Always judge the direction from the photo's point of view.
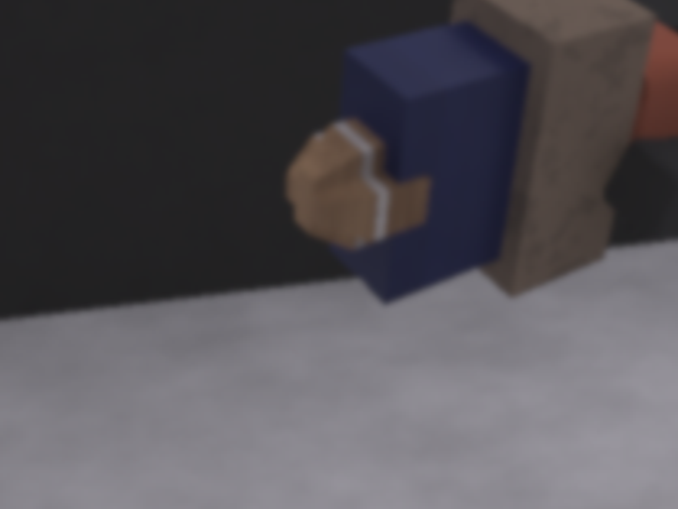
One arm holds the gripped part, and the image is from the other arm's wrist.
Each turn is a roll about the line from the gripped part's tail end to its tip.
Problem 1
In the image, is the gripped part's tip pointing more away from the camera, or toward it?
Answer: toward
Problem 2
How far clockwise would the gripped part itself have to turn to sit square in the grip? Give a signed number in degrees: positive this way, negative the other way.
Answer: +8
